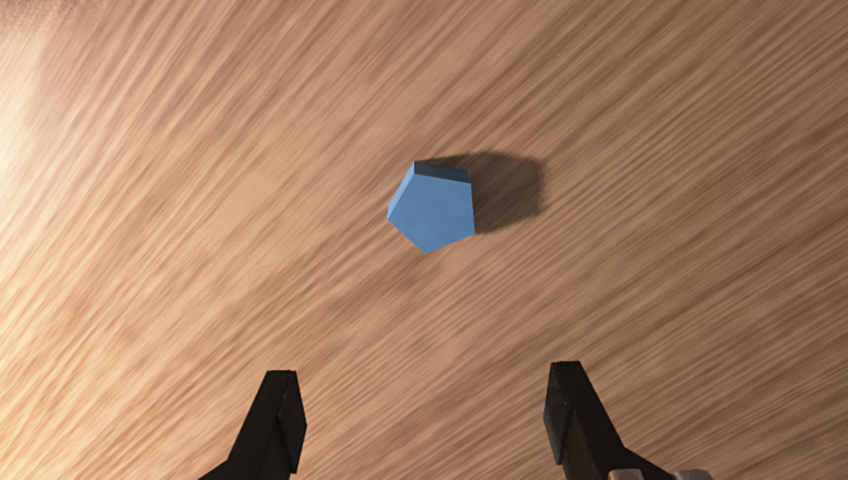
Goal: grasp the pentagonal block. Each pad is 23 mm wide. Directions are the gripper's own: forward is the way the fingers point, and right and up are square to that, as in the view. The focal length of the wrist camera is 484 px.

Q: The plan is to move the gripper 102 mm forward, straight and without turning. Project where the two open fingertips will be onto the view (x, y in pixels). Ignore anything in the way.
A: [344, 232] and [494, 227]

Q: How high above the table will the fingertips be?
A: 40 mm

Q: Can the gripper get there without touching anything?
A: Yes

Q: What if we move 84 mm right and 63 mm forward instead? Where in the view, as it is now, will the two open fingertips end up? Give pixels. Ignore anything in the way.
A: [538, 272] and [714, 267]
